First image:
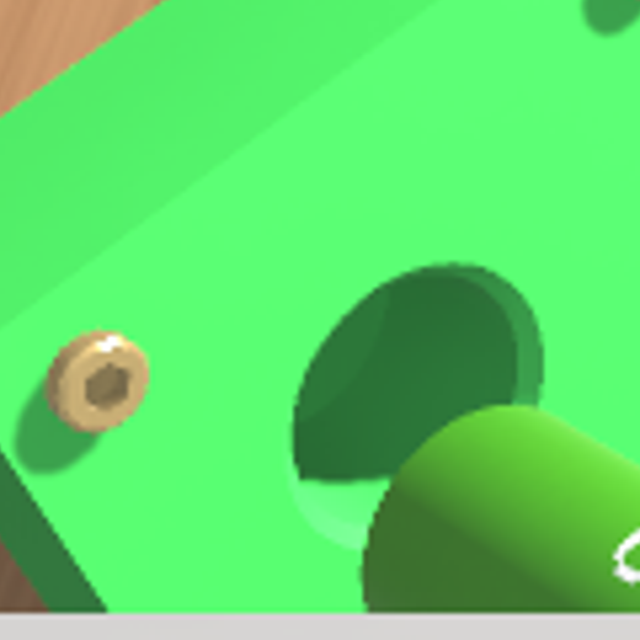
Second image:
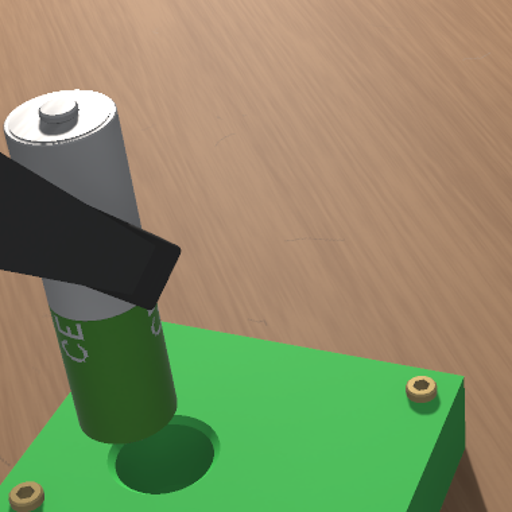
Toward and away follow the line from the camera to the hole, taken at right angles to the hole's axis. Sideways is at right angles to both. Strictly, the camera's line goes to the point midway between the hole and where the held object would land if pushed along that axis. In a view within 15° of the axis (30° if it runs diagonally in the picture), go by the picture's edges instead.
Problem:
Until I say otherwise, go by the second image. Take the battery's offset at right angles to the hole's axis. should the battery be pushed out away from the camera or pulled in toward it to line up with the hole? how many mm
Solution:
pushed out away from the camera, 3 mm
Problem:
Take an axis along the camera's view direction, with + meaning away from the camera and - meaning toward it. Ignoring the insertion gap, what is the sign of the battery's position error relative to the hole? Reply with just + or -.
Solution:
-
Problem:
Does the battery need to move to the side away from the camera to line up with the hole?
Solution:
Yes
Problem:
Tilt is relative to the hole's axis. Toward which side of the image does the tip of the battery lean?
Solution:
Right
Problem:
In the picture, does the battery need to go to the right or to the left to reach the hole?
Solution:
It needs to go to the right.
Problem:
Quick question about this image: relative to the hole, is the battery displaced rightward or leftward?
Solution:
It's displaced leftward.
